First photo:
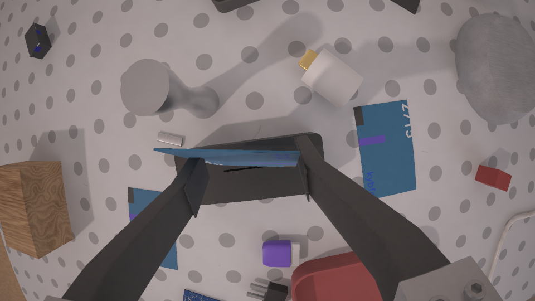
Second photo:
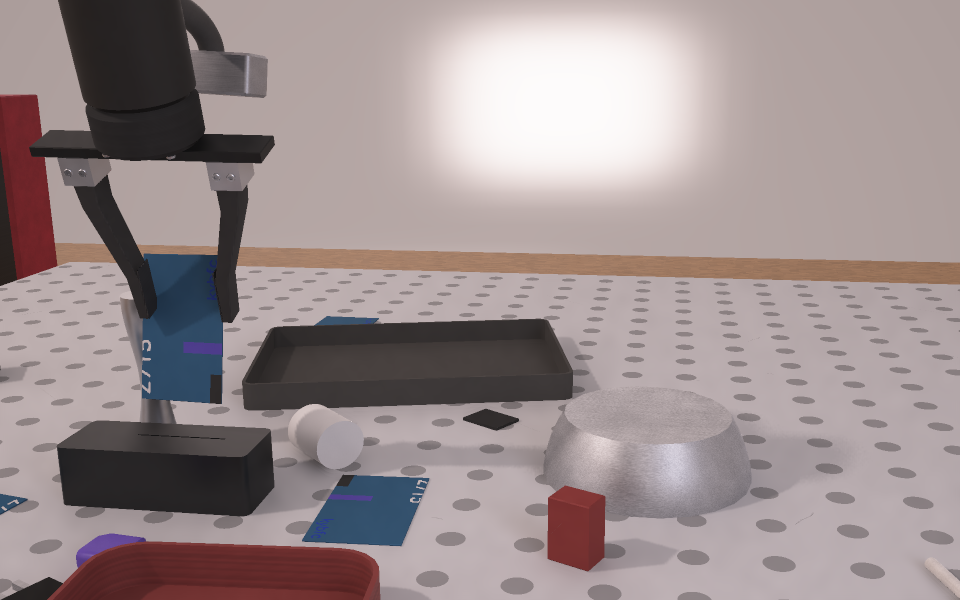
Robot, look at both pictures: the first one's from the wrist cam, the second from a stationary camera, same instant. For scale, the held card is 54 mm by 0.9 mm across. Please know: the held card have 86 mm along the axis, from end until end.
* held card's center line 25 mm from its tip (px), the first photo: (249, 162)
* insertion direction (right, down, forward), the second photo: [0.01, 0.97, 0.24]
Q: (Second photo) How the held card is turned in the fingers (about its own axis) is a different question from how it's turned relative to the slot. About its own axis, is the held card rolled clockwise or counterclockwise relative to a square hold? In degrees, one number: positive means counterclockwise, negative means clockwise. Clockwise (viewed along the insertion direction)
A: -11
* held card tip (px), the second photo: (181, 401)
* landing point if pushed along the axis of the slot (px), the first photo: (258, 161)
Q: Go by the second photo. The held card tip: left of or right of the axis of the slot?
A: right
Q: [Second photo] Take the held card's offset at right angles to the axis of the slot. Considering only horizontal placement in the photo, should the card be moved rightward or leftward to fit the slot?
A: It should be moved leftward.
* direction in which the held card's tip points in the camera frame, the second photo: [-0.02, 1.00, 0.03]
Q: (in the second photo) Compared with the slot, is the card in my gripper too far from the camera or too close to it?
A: It's too far from the camera.
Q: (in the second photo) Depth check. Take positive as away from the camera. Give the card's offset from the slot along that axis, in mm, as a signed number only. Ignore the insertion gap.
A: +3.9
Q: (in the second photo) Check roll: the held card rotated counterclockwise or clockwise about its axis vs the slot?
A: clockwise
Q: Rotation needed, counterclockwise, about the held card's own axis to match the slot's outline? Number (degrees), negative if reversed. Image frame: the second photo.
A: 9
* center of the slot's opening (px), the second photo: (181, 436)
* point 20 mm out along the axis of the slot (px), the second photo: (178, 404)
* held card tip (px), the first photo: (255, 165)
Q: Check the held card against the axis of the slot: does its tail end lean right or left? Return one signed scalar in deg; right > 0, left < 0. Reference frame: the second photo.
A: 6
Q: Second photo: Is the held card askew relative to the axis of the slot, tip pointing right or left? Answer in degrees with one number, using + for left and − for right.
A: 6
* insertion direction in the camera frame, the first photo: [0.06, -0.10, 0.99]
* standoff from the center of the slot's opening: 20.5 mm
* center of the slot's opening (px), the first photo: (259, 167)
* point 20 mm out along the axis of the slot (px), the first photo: (256, 171)
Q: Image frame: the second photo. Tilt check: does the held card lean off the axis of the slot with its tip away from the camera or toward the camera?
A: toward
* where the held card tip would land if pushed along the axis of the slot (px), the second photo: (184, 434)
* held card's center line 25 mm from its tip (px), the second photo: (181, 358)
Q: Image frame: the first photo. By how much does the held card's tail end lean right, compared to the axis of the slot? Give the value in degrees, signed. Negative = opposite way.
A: -2
